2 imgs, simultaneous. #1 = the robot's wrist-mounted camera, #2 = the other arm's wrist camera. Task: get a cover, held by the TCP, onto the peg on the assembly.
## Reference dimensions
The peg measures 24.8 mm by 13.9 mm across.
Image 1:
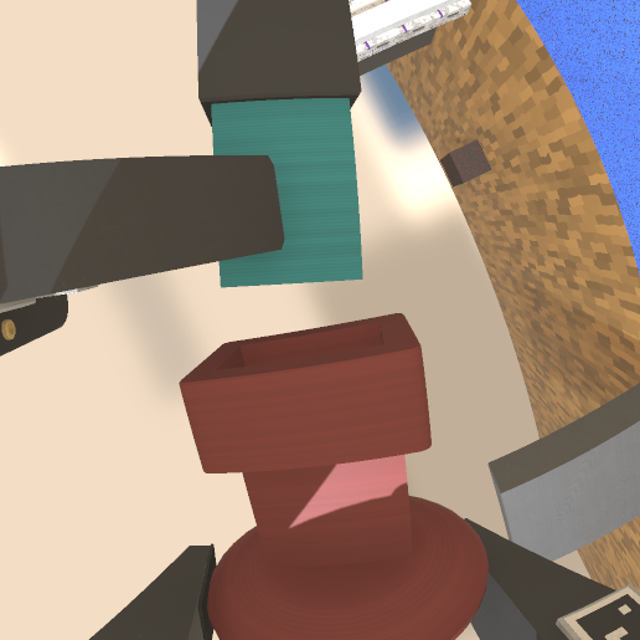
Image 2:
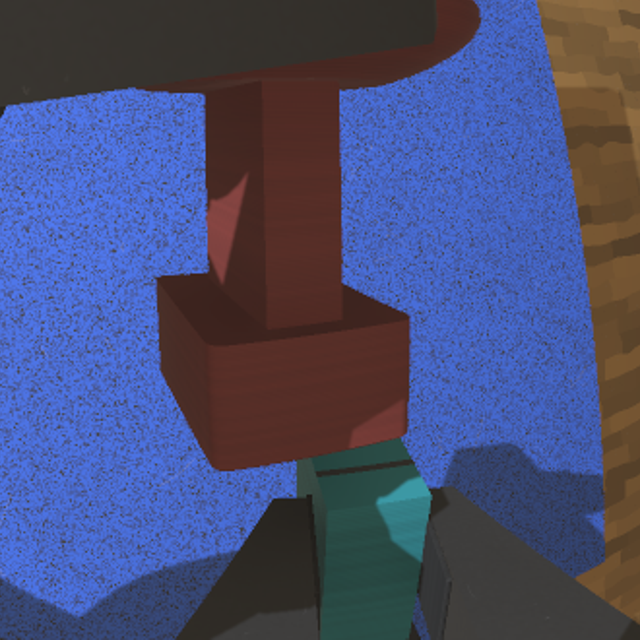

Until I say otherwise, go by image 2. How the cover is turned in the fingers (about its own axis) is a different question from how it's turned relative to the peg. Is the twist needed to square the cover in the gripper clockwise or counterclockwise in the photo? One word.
clockwise
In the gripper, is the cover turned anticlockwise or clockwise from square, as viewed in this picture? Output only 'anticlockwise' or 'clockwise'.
anticlockwise
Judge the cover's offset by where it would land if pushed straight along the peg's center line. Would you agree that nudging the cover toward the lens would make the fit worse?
Yes
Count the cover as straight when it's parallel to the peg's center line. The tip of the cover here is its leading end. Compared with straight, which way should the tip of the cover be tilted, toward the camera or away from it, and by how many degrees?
Away from the camera, 9°
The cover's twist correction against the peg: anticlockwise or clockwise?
The twist correction is clockwise.
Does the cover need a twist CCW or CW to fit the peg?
It needs a 12° twist CW.
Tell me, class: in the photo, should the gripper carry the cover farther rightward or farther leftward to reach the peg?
It should carry it farther rightward.
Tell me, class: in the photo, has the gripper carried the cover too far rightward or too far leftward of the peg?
It has carried it too far leftward.
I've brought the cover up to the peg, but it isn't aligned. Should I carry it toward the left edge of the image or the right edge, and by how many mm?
The right edge, 12.6 mm
